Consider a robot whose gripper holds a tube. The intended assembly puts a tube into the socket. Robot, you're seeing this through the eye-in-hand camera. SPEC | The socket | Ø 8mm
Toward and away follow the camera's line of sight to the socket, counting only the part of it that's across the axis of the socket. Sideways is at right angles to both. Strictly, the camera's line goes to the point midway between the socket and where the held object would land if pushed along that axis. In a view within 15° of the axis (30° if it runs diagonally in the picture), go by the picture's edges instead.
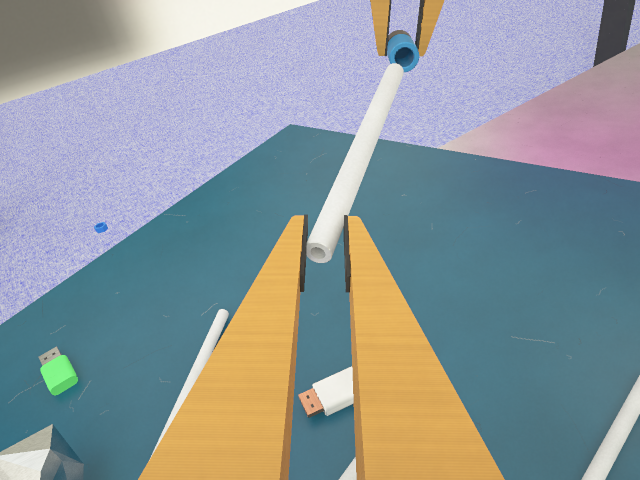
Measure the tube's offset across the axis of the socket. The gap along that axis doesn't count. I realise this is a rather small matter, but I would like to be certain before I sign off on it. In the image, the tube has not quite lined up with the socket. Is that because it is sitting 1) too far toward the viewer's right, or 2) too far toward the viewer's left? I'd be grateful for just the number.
2
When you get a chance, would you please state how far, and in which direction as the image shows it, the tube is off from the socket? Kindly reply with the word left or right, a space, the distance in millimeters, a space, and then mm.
left 5.7 mm
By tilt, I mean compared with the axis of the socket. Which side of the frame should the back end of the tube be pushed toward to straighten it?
Right
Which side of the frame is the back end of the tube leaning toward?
Left
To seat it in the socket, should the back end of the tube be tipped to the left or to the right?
right
